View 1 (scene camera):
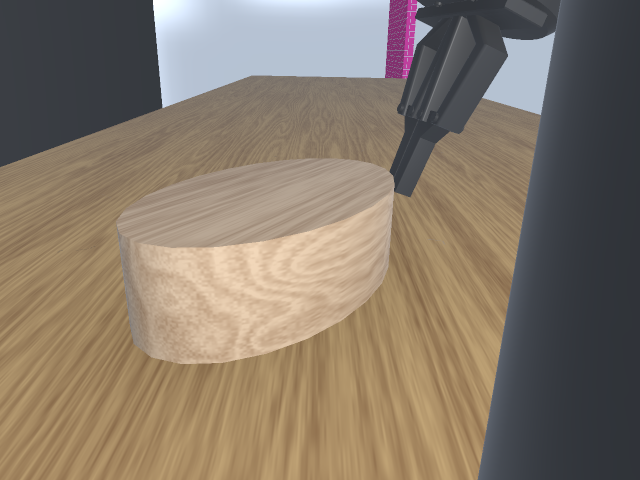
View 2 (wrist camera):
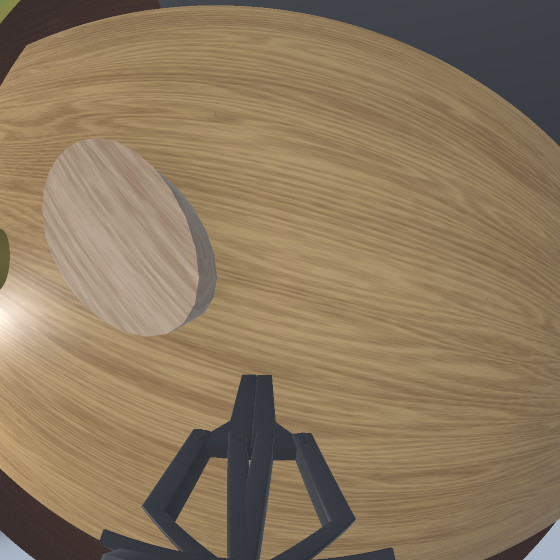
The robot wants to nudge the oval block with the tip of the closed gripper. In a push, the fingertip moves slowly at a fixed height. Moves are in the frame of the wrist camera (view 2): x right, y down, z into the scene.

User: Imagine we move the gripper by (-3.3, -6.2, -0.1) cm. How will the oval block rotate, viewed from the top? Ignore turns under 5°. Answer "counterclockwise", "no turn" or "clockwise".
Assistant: counterclockwise
